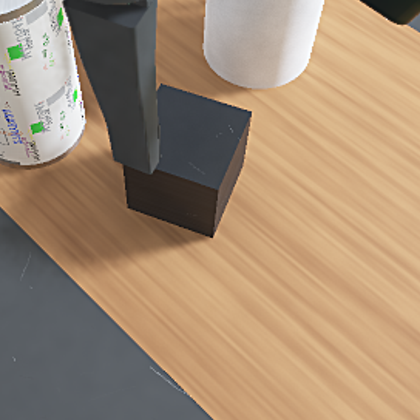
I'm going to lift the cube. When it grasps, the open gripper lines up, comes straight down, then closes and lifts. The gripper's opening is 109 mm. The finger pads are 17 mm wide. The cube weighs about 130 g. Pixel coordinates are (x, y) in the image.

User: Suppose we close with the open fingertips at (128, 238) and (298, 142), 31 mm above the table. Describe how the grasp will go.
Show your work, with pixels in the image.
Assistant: Way in: clear.
The fingers overlap it by 21 mm from their tips.
They meet a corner or a slope.
That's too steep for friction to hold.
Answer: It slips out as the fingers close.
